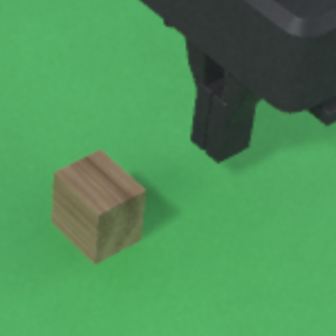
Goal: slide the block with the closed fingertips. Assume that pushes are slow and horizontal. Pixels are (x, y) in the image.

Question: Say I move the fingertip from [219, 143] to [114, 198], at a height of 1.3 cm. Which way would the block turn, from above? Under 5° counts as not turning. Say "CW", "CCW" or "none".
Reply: none
